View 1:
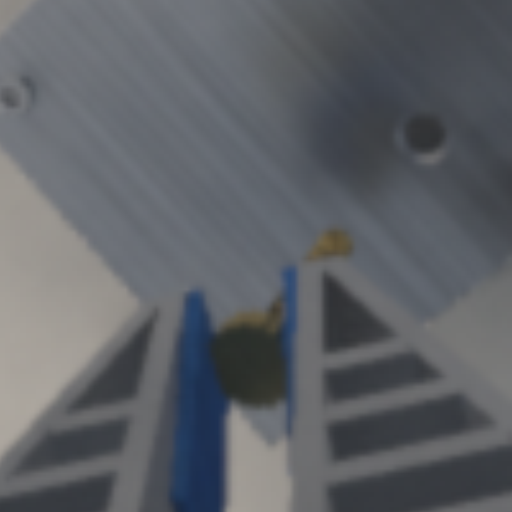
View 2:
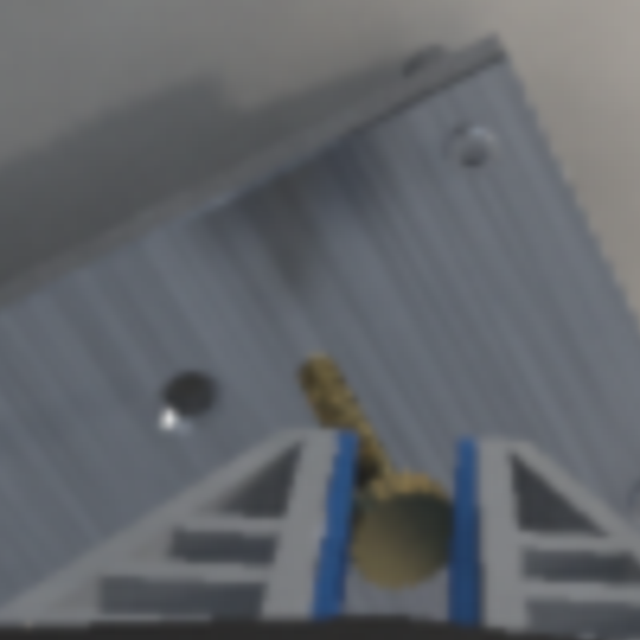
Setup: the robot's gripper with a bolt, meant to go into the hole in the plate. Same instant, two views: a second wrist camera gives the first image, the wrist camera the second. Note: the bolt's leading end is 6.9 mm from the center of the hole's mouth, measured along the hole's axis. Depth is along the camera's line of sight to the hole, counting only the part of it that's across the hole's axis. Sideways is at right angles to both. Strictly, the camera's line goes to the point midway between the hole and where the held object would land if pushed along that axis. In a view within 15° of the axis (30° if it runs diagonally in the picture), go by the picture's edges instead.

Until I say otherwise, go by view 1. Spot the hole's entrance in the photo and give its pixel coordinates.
(423, 136)

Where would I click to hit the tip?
(337, 243)

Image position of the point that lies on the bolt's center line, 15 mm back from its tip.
(281, 322)

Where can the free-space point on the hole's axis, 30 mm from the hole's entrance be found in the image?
(361, 265)

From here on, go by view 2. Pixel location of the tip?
(317, 372)

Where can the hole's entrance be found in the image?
(190, 401)

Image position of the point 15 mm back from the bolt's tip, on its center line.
(374, 480)

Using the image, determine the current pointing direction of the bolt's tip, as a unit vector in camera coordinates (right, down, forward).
[-0.36, -0.37, 0.86]

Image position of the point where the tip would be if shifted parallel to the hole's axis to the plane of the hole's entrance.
(304, 325)

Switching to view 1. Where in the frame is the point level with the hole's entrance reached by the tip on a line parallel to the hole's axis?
(352, 215)

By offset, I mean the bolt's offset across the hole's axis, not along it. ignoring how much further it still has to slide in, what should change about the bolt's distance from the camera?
make it closer

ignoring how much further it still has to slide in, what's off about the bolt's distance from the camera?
it's too far

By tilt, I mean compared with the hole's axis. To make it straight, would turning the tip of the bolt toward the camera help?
No

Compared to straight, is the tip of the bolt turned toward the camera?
Yes

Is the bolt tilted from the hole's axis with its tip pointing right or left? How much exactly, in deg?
3.6° right

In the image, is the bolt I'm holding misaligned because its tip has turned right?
Yes
